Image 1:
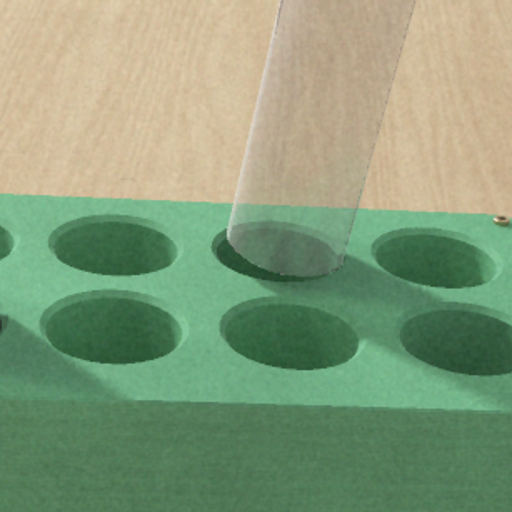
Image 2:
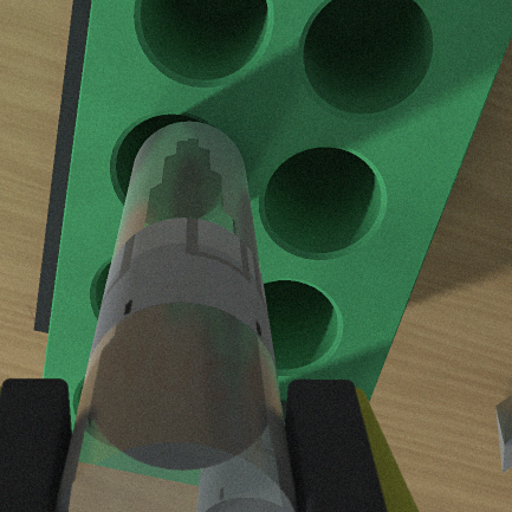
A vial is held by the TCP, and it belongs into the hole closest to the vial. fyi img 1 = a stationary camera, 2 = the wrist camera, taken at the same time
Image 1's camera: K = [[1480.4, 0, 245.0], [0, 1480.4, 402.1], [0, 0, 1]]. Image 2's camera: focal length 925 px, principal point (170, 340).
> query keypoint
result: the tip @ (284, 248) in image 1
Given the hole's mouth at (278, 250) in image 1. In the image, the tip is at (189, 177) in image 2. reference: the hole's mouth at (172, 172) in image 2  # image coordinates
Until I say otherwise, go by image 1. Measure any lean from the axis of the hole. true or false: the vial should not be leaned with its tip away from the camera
true
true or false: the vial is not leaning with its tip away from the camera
false
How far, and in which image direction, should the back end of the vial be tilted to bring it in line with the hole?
8° to the left
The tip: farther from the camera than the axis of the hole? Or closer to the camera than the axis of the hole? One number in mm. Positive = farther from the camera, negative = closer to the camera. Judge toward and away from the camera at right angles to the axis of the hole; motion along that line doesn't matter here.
-4.0
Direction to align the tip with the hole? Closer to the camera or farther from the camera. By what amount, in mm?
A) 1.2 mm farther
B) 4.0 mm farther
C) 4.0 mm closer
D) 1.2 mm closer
B
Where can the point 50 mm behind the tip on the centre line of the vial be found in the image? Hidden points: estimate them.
(335, 48)
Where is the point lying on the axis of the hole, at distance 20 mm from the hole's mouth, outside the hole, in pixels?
(285, 172)
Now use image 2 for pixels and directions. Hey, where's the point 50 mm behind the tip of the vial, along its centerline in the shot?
(186, 250)
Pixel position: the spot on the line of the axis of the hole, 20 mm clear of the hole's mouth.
(164, 206)
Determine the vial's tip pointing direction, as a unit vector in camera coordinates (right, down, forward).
[0.03, -0.45, 0.89]
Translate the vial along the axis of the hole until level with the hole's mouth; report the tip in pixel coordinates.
(189, 172)
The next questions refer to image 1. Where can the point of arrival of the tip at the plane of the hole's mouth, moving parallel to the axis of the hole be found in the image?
(283, 258)
